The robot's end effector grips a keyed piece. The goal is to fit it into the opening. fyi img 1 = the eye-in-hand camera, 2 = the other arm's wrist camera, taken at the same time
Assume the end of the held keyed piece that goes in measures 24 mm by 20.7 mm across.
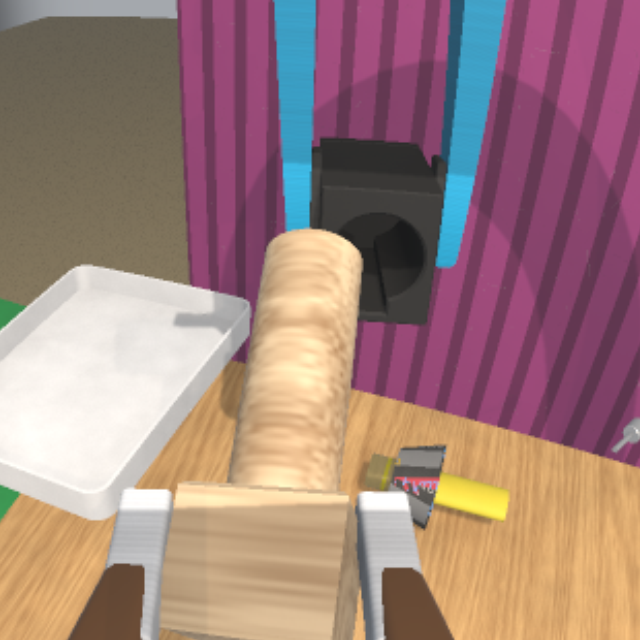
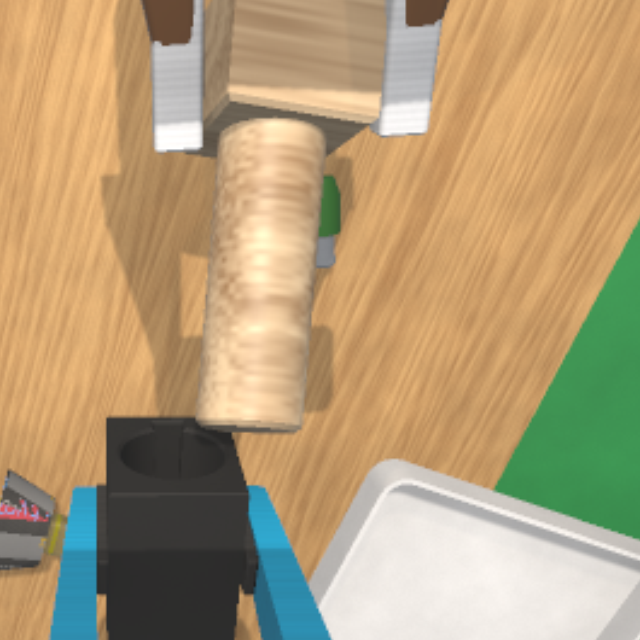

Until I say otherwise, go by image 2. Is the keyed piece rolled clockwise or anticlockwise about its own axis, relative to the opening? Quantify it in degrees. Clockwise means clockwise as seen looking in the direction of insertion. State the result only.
anticlockwise, 10 degrees

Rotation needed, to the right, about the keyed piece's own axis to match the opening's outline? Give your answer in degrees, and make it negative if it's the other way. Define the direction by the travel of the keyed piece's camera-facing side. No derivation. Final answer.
-10

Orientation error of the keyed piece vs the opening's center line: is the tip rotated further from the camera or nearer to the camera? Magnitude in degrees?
nearer, 31 degrees

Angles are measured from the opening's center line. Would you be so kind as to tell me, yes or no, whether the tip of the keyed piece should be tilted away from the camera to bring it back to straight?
Yes

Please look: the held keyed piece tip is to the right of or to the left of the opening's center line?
right

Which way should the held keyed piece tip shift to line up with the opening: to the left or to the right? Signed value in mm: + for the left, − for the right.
14.5

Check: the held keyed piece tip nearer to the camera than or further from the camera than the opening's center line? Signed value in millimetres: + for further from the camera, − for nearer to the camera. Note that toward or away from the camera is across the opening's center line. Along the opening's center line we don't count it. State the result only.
-0.7

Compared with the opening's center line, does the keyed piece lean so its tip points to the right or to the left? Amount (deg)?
0 degrees

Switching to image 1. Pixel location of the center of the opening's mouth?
(377, 259)

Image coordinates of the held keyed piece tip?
(314, 255)

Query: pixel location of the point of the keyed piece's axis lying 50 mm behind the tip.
(284, 475)

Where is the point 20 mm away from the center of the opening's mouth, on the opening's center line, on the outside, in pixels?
(385, 299)

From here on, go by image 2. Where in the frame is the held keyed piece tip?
(247, 429)

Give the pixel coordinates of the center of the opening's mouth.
(172, 451)

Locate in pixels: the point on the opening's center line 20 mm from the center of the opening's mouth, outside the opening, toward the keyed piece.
(177, 359)

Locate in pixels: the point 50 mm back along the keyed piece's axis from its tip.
(269, 173)

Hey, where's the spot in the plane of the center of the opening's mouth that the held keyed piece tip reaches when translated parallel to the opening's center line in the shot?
(245, 458)

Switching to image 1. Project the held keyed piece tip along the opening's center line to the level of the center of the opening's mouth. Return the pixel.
(314, 243)

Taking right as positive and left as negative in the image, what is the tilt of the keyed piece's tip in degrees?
9°

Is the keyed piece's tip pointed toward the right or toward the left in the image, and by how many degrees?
Toward the right, 9°
